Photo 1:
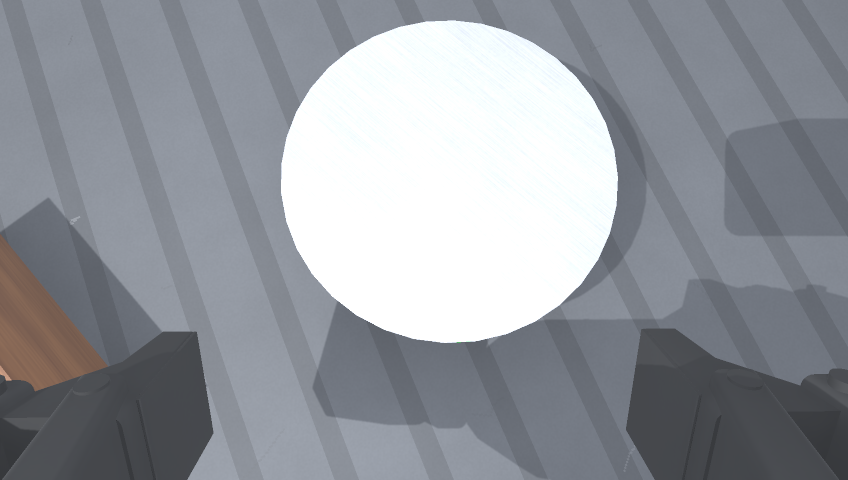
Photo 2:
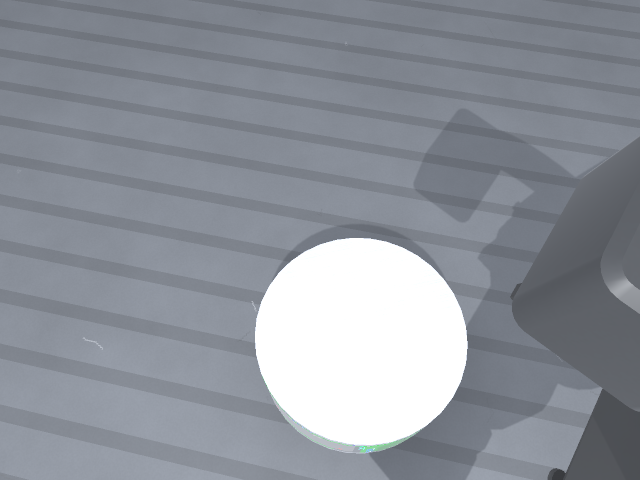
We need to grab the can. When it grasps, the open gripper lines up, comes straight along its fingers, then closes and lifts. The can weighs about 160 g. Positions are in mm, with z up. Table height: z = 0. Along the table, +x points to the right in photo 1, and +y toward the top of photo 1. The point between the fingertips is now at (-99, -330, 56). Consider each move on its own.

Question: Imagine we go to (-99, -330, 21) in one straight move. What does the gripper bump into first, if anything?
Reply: Nothing

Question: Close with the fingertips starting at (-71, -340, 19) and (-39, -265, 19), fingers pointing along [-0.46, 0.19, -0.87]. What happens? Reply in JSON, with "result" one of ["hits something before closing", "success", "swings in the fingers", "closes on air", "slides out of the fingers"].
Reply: {"result": "slides out of the fingers"}

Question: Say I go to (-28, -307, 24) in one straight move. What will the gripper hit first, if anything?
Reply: The can
